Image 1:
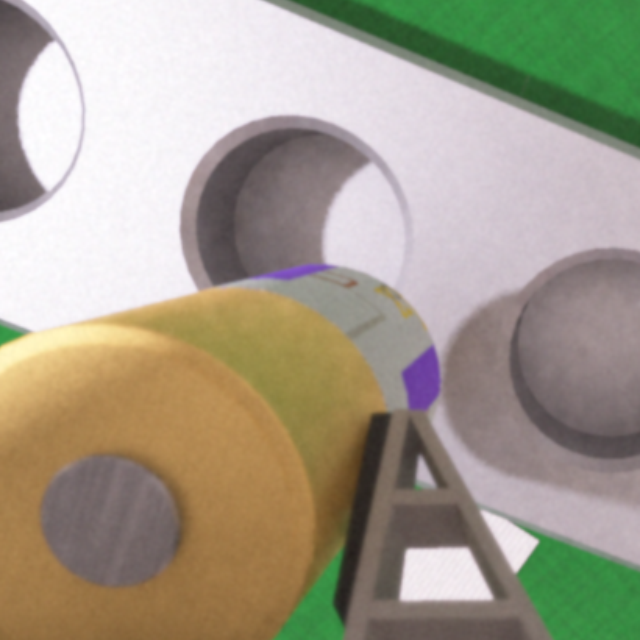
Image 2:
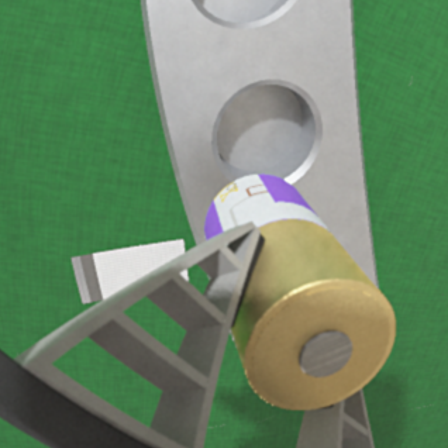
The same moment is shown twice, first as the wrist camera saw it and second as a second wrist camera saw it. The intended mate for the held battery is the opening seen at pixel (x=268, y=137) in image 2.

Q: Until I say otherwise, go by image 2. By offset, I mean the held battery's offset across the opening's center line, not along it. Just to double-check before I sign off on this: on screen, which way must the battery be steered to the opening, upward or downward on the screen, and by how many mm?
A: Upward, 18.1 mm

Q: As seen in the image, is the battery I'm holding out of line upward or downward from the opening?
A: downward

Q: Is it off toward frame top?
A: No

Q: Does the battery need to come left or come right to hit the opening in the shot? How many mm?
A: Right, 13.8 mm

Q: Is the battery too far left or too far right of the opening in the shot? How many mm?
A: Left, 13.8 mm

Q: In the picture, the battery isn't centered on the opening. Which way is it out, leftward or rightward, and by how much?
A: Leftward, 13.8 mm
